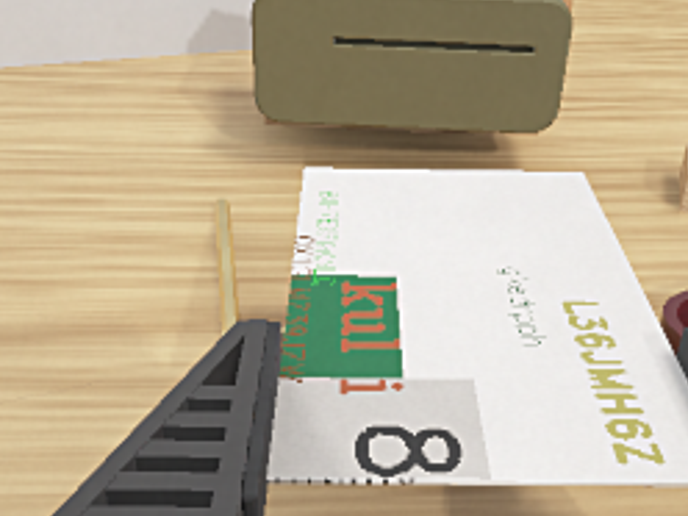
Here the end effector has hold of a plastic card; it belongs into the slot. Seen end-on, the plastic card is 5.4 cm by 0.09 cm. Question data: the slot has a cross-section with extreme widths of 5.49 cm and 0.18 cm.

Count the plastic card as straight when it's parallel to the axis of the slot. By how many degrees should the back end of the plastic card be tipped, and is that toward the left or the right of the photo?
2°, toward the left.
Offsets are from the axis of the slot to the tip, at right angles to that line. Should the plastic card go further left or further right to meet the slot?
right
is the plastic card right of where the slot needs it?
no
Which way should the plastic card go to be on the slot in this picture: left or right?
right
